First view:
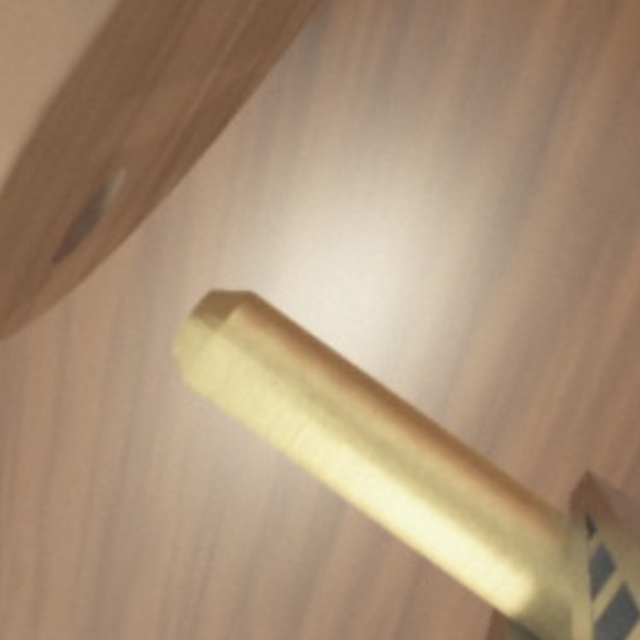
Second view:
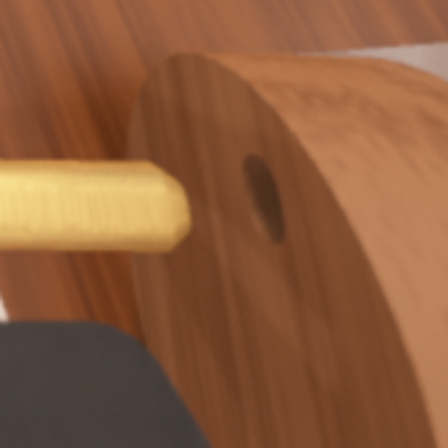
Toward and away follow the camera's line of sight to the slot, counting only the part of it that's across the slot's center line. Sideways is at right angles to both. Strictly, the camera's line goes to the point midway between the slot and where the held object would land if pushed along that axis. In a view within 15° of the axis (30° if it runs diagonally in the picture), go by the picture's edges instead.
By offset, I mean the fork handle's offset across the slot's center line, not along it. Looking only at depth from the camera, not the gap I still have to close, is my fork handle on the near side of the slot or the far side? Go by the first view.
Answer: It's on the near side.

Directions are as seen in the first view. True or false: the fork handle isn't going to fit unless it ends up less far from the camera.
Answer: False

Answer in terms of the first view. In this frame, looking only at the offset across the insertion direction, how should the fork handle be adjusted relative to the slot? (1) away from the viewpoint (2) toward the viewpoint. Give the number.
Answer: 1

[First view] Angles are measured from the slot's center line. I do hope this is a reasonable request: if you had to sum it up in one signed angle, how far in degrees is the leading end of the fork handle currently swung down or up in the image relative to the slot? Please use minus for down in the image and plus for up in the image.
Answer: +2.1°

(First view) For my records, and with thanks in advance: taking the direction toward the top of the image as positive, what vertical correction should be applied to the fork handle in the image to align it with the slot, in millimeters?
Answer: +3.1 mm

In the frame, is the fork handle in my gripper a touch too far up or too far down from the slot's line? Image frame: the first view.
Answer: down

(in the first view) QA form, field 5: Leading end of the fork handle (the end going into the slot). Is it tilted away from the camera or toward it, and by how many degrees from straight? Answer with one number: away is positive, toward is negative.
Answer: 3.4°

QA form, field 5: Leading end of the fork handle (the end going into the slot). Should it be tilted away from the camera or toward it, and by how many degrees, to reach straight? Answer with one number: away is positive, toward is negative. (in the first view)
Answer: -3.4°
